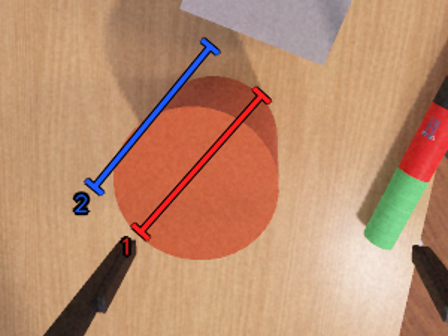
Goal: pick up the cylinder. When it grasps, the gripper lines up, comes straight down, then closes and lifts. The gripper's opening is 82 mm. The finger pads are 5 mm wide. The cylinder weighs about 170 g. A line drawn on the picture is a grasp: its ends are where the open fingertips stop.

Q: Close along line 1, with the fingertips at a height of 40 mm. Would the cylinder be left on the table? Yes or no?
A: No
